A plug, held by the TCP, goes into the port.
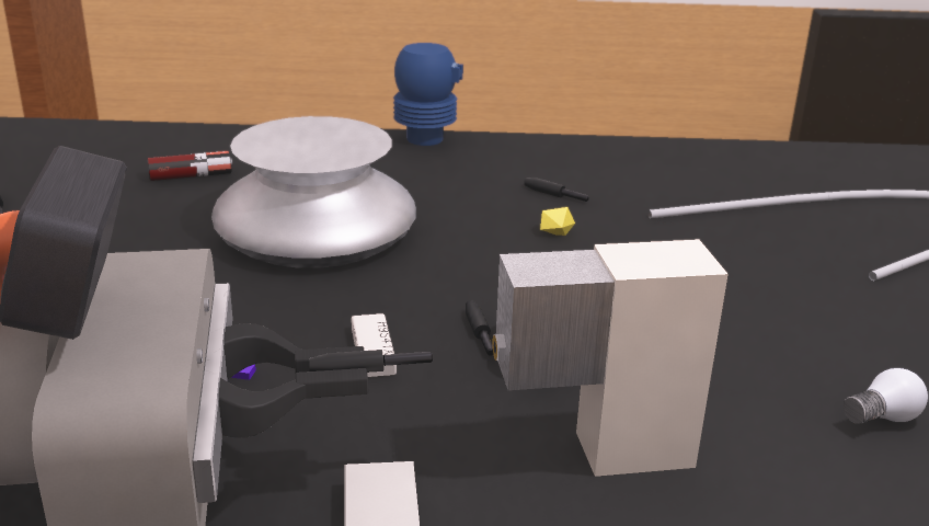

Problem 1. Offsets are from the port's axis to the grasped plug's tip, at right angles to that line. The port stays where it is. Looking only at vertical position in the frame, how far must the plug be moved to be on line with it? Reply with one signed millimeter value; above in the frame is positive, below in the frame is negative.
+1.9 mm

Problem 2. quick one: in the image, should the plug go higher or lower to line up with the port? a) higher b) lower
a

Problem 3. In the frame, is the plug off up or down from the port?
down
